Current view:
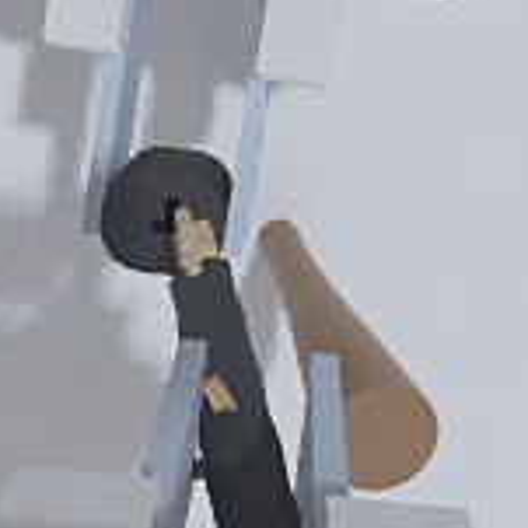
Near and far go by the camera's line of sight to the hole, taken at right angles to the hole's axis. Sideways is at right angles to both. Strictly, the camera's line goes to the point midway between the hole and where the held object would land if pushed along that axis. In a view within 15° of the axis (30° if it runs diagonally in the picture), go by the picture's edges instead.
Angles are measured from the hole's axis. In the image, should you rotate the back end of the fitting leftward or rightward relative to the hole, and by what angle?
Leftward, 19.4°

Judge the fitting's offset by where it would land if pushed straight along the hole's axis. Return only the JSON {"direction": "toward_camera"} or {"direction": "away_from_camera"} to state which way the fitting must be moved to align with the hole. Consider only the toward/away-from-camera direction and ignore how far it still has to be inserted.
{"direction": "away_from_camera"}

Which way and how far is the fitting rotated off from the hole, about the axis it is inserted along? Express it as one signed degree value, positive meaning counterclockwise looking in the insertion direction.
+28.1°

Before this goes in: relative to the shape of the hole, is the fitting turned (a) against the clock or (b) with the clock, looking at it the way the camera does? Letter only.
a

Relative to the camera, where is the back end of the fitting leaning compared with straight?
Away from the camera

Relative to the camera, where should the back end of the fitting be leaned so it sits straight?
Toward the camera

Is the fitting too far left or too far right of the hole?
right

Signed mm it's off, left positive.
-3.0 mm
